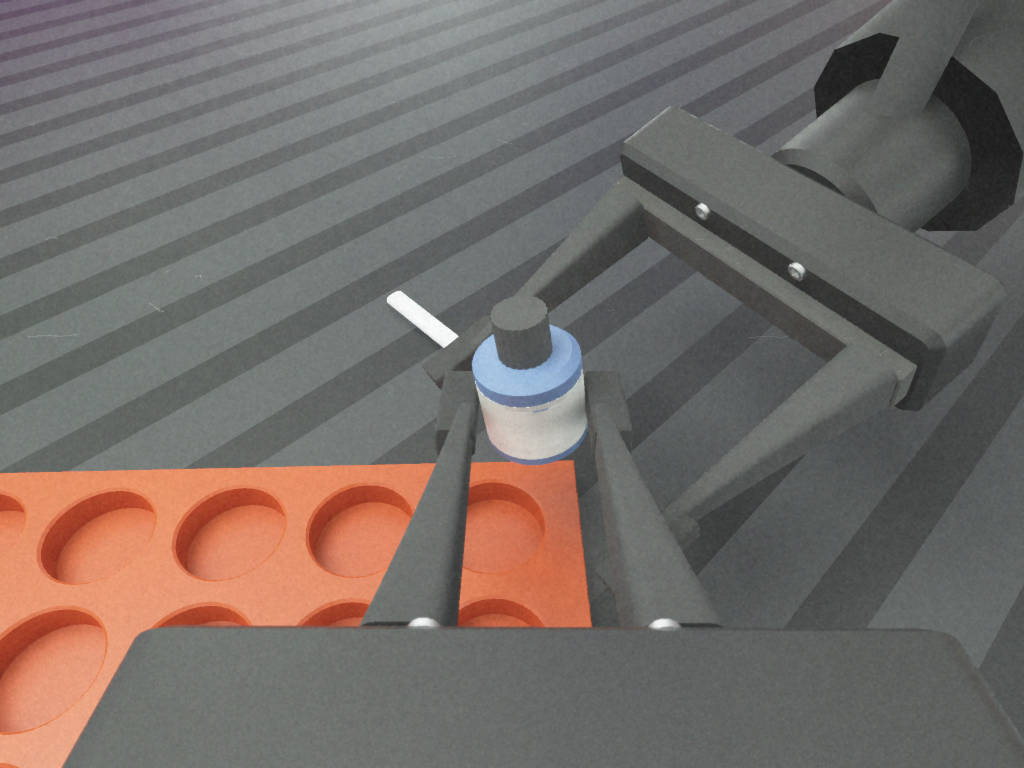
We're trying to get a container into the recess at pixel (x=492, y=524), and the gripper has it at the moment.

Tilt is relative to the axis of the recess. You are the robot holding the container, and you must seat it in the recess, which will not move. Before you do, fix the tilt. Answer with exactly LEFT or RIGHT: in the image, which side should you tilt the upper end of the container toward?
RIGHT
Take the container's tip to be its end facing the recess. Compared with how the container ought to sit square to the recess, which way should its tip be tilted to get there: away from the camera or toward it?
Away from the camera
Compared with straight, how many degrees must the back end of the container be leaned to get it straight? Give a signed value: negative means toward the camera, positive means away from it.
-4°
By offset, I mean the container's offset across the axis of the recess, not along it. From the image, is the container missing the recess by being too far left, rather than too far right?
No
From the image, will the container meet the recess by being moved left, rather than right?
Yes
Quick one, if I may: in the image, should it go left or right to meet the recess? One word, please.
left
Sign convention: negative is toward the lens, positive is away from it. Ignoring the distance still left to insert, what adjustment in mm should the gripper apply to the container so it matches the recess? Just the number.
-8
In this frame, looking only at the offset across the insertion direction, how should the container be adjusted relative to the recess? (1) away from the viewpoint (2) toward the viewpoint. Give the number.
2
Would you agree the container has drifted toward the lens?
No
